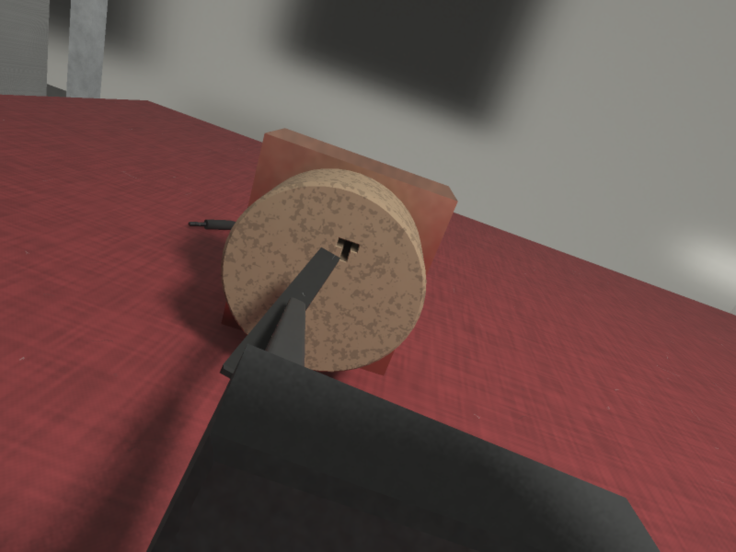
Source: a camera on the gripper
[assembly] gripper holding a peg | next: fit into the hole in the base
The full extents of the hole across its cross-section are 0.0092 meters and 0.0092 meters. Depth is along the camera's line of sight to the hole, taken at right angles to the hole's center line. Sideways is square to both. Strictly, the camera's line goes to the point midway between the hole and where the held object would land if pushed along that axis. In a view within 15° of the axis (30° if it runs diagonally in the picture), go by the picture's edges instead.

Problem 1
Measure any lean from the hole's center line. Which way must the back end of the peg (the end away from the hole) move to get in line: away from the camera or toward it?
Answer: Toward it
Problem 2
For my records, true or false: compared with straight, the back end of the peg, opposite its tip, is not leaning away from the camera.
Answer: False
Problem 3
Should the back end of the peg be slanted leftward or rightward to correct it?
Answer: It should be slanted rightward.
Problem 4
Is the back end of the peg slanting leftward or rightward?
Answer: It slants leftward.
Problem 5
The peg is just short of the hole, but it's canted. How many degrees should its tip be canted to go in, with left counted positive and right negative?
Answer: +6°
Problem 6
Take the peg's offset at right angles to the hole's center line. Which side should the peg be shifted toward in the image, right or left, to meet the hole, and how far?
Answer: Right, 5.8 mm
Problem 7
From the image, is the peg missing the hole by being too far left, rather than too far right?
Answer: Yes
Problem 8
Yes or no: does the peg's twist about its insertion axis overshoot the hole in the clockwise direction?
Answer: Yes
